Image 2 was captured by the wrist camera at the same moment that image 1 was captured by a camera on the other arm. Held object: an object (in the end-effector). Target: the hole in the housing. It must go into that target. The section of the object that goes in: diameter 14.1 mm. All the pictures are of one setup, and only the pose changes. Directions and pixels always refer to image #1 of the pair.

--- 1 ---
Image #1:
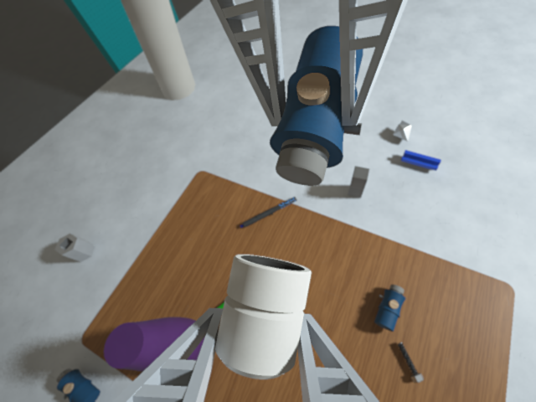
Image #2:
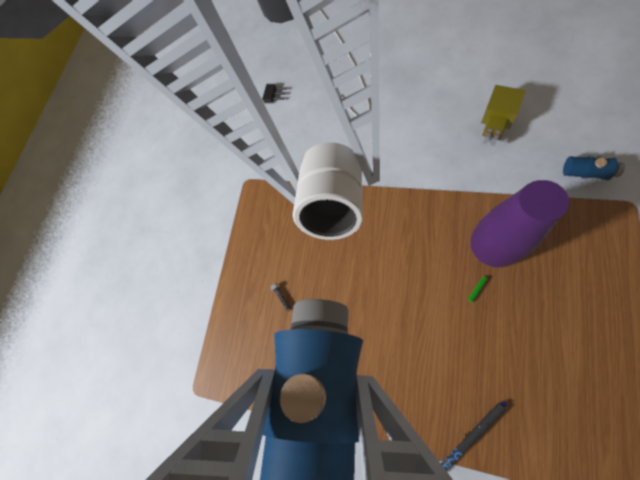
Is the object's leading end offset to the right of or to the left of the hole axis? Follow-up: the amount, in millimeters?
2.5 mm right

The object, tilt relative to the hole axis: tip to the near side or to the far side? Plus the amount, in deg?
8.6° to the near side

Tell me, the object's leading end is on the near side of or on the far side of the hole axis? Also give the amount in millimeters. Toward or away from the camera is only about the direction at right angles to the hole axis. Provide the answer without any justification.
5.2 mm to the far side

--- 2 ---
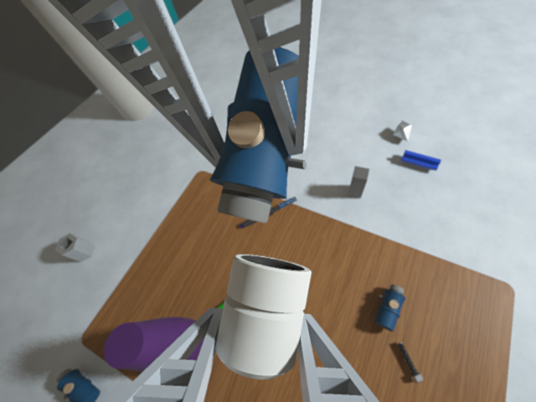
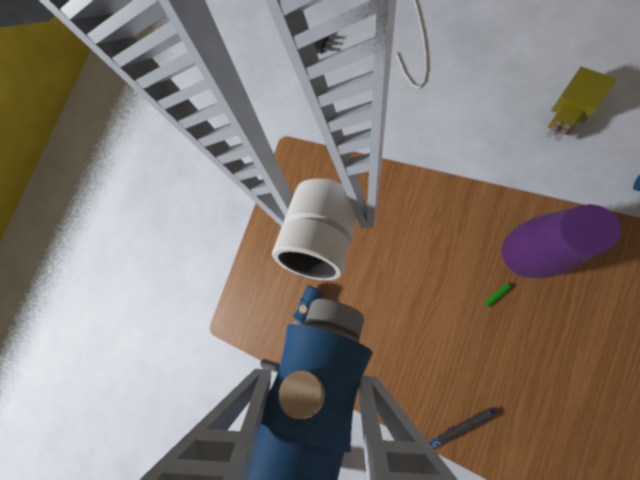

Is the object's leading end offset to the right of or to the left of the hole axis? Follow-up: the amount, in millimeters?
10.3 mm left

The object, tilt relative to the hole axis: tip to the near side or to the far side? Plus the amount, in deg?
1.3° to the far side

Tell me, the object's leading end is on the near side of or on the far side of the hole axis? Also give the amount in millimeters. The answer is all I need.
4.7 mm to the far side

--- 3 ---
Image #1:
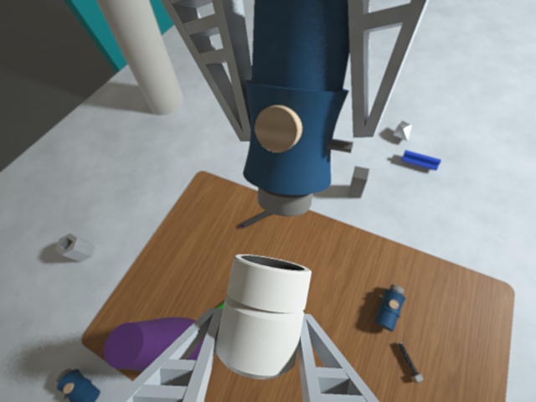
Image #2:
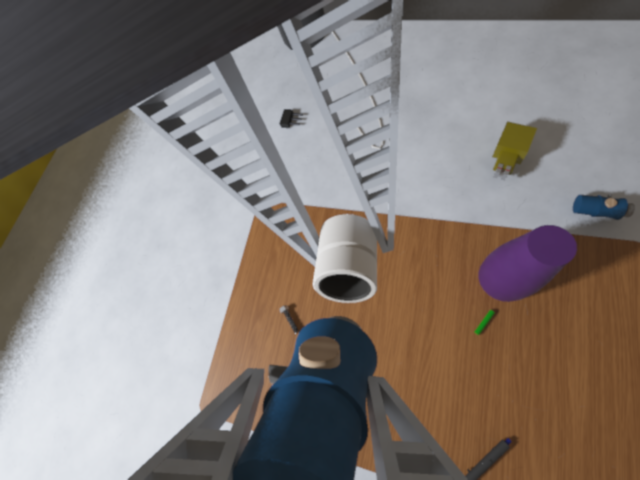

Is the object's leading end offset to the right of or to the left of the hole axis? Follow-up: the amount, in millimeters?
0.0 mm

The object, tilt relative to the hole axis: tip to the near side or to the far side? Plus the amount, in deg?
33.6° to the far side

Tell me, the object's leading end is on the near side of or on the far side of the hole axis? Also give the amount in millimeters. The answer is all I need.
0.0 mm

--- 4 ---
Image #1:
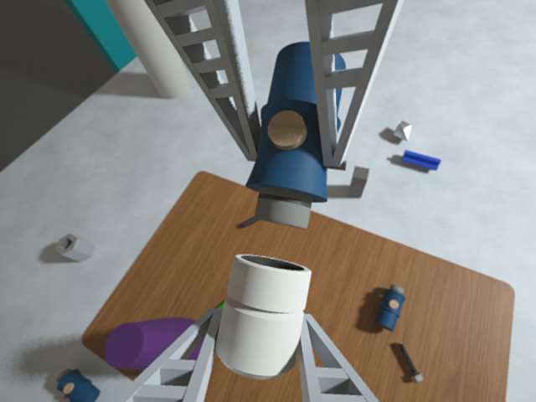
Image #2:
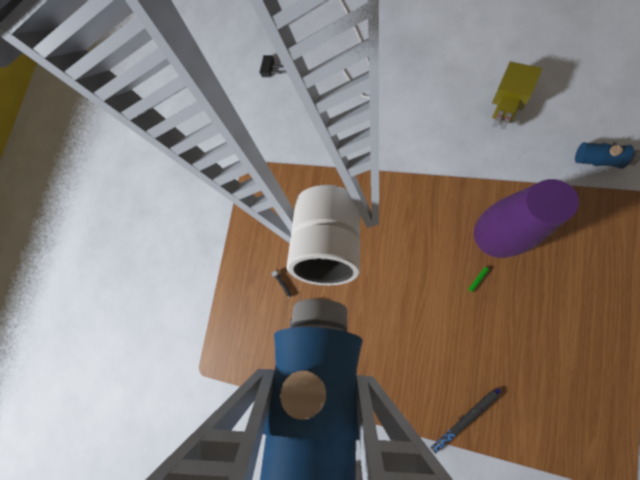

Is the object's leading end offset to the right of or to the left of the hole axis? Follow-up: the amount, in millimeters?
0.0 mm

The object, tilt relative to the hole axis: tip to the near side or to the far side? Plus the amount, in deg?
0.0°

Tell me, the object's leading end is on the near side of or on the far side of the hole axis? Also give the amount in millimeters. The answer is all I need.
0.0 mm
